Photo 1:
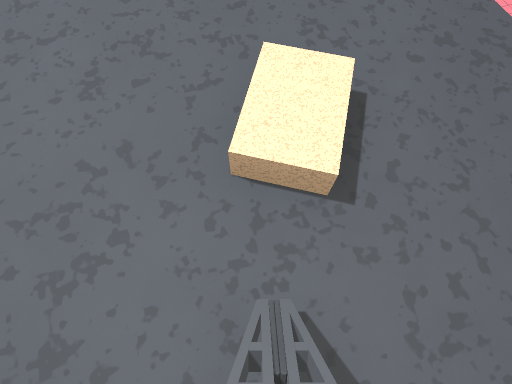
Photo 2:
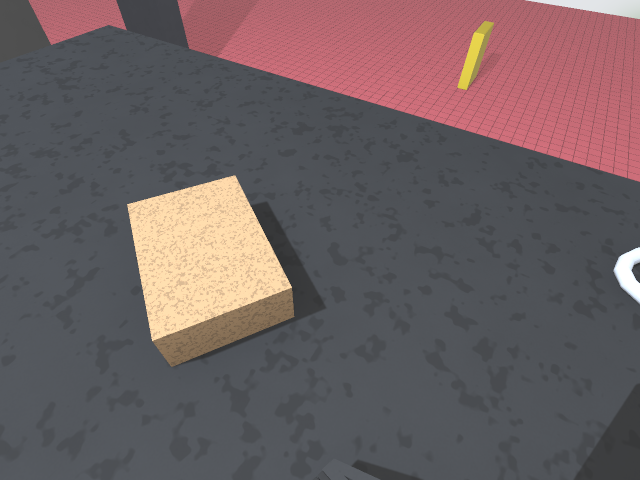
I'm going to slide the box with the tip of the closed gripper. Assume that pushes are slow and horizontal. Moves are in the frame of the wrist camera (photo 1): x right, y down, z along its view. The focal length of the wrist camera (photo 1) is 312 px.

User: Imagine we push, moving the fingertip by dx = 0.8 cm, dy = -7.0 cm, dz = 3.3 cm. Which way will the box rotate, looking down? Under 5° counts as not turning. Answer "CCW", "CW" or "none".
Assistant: none

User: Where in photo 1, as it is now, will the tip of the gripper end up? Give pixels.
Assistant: (284, 154)
